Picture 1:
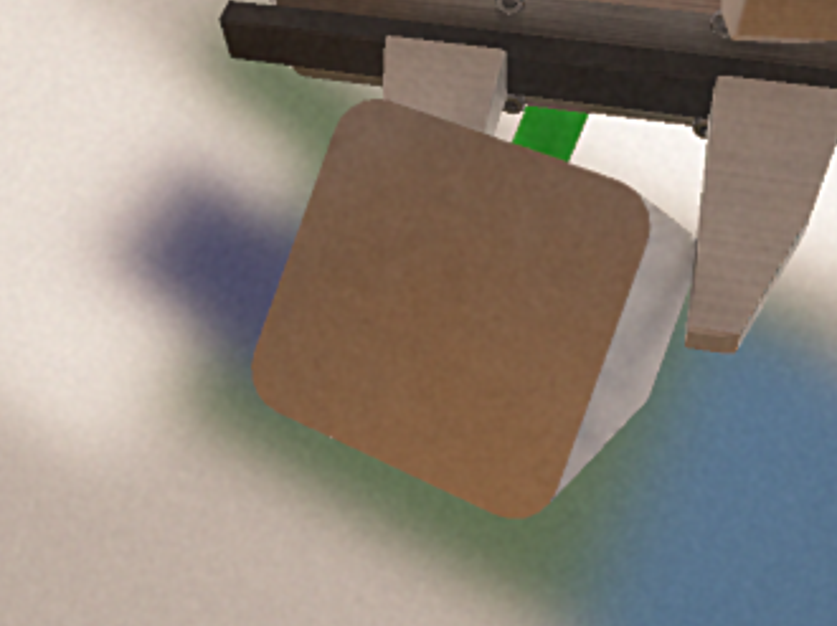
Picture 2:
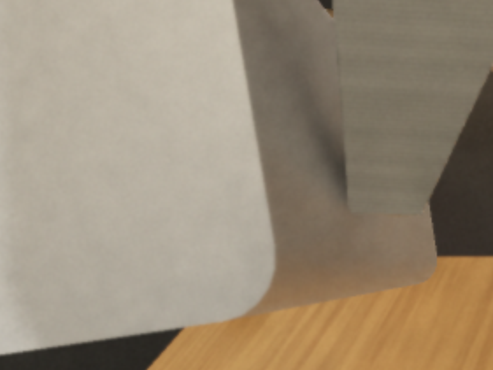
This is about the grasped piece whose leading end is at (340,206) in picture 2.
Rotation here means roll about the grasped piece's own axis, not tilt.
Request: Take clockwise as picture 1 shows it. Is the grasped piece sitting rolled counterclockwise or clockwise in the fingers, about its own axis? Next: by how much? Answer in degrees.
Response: clockwise, 11.5°

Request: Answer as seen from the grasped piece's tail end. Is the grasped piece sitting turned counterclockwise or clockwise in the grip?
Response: counterclockwise

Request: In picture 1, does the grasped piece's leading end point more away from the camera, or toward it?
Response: toward

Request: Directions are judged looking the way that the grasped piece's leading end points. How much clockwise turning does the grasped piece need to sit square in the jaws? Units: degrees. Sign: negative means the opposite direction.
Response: 11.5

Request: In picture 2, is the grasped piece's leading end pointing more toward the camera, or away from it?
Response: away
